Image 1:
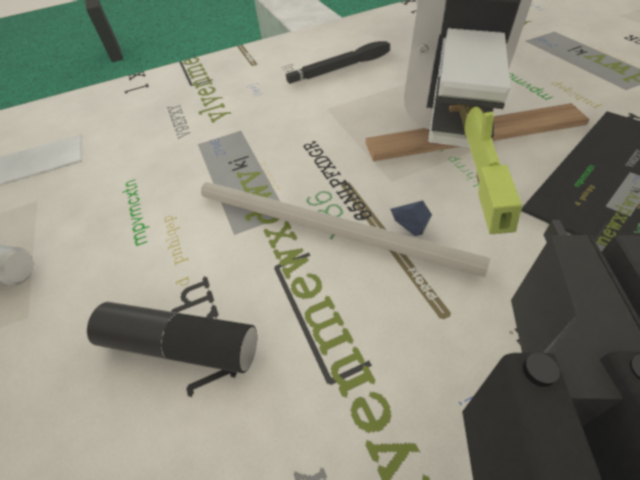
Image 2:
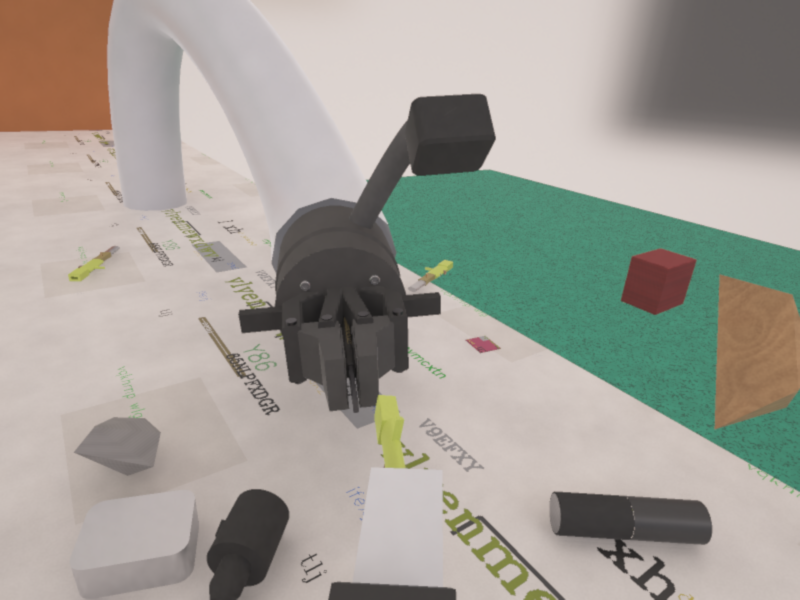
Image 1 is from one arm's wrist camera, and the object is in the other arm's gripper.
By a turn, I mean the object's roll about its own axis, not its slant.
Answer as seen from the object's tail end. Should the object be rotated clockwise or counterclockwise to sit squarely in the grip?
Counterclockwise

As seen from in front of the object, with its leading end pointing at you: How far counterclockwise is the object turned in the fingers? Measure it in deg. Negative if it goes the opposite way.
11

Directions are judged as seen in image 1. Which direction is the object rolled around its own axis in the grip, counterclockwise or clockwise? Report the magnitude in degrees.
Counterclockwise, 11 deg

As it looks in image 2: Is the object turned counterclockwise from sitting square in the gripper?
No

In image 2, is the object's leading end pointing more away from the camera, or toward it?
Away
